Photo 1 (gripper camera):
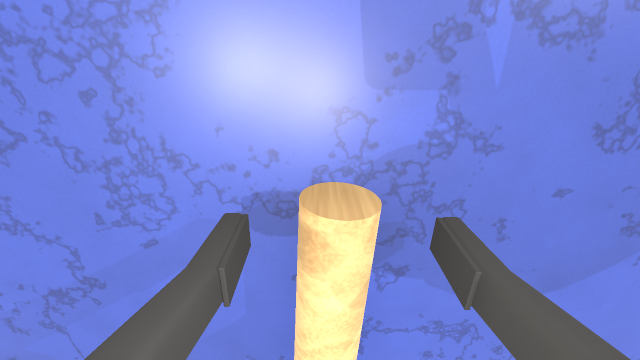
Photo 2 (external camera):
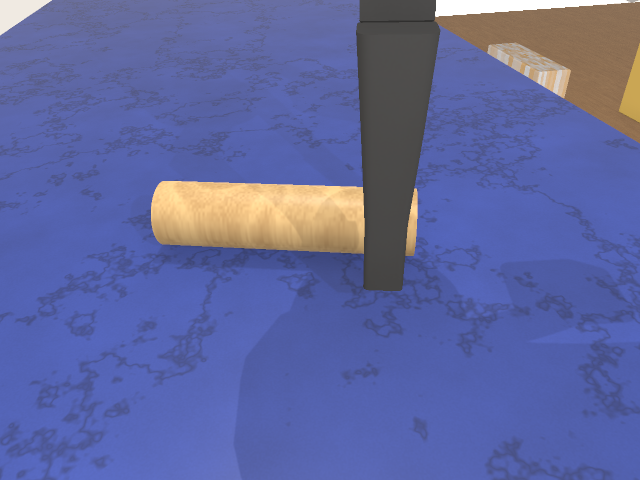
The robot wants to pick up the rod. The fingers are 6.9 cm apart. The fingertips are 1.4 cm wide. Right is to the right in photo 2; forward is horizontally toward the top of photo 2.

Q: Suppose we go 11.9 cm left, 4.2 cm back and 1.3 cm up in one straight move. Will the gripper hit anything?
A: Yes
